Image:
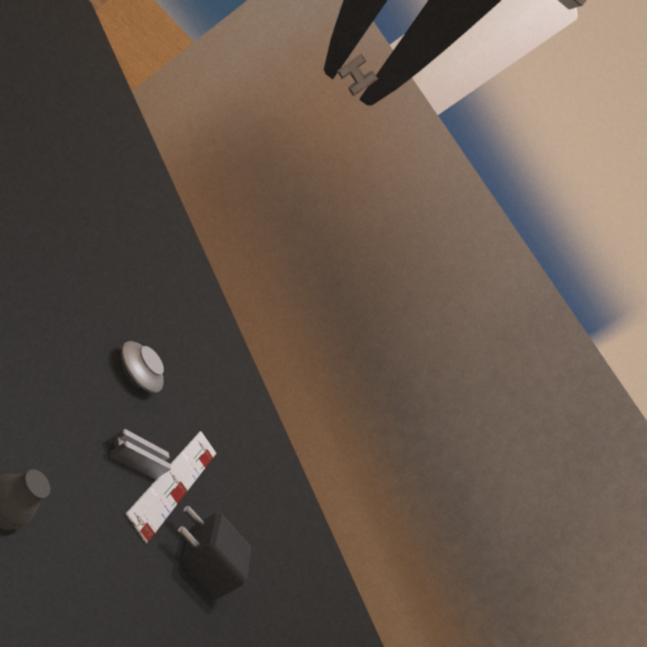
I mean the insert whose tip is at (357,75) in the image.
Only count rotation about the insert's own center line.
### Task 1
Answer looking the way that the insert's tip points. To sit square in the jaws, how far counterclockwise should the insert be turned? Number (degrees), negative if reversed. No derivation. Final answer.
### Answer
-20
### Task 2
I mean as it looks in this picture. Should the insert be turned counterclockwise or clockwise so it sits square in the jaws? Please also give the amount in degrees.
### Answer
counterclockwise, 20°
